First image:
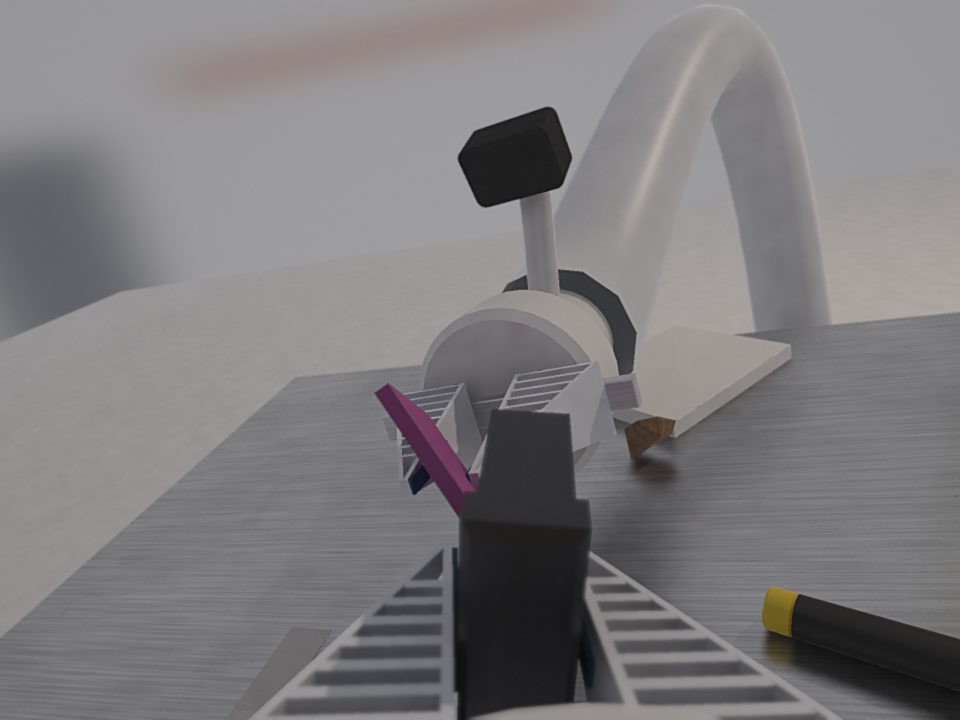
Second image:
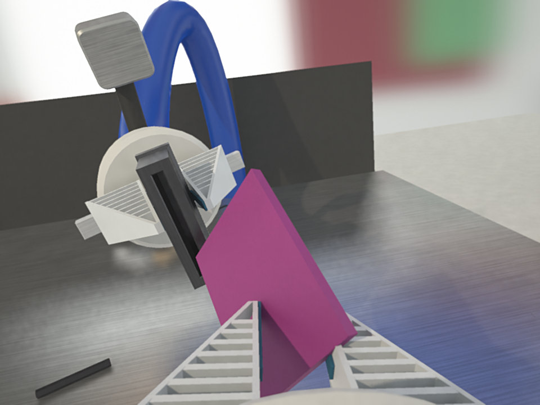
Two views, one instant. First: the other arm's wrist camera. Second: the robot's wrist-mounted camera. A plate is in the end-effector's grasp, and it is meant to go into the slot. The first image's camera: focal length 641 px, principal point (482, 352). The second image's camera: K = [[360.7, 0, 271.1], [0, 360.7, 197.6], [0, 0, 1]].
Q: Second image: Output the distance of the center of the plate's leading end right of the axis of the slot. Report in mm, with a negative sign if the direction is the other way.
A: 18.0

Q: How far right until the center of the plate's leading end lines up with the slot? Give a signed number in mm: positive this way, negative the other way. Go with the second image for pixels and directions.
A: -18.0

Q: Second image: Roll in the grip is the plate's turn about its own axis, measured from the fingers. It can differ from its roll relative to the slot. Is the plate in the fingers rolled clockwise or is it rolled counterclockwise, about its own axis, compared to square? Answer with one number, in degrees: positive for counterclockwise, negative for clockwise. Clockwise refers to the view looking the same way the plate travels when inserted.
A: -31

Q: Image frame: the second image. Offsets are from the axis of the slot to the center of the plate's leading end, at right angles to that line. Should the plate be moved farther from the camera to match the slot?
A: Yes

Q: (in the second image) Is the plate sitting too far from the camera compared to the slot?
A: No

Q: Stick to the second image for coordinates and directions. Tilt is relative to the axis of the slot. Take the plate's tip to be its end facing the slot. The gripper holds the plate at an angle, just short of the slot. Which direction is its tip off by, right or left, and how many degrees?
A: Left, 3 degrees

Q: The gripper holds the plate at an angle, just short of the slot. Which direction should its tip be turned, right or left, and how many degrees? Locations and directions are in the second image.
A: Right, 3 degrees

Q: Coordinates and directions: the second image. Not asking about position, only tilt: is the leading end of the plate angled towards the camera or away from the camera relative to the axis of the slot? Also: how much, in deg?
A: towards, 34°

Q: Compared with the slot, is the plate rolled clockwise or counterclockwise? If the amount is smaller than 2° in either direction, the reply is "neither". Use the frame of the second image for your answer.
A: clockwise

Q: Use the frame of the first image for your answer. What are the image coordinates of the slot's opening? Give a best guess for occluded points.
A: (522, 550)

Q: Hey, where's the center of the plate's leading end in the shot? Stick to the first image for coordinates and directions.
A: (444, 479)

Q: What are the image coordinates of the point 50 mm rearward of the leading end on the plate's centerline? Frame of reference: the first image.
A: (464, 482)

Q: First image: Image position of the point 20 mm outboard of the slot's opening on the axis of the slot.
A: (525, 492)

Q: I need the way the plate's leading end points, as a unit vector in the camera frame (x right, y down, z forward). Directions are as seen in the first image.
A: [-0.06, -0.21, -0.98]

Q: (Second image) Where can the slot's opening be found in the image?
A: (182, 227)

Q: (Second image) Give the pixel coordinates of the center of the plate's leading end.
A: (225, 216)

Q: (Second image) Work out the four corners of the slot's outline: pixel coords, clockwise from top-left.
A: (151, 175), (162, 171), (209, 273), (200, 277)

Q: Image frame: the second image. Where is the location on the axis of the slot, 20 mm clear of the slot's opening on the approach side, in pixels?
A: (185, 245)

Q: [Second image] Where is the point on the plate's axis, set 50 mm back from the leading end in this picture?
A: (278, 332)

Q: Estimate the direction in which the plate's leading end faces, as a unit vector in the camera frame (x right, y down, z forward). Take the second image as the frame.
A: [-0.42, -0.71, 0.57]

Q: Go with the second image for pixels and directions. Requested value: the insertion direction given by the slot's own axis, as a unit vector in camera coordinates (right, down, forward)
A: [-0.29, -0.27, 0.92]

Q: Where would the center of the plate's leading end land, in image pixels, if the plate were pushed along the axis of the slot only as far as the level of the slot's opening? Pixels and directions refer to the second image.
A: (218, 204)

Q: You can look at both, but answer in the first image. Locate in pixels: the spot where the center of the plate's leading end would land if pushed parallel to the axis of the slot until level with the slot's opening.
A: (430, 529)

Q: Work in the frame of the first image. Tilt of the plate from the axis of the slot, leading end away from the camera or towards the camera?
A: towards

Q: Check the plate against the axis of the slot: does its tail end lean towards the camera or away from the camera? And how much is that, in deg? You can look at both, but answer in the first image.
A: away, 34°

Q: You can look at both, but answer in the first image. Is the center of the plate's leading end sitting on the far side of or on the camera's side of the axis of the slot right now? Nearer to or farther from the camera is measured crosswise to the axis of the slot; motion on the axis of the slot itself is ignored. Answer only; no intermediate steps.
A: camera's side

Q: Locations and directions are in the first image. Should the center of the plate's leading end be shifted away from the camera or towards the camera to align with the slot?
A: away
